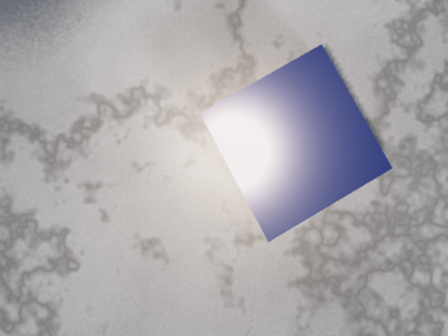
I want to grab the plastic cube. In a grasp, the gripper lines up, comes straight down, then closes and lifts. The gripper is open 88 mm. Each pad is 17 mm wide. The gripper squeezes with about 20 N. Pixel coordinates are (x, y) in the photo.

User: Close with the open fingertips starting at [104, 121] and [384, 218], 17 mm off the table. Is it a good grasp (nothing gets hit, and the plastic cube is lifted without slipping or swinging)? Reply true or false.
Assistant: false
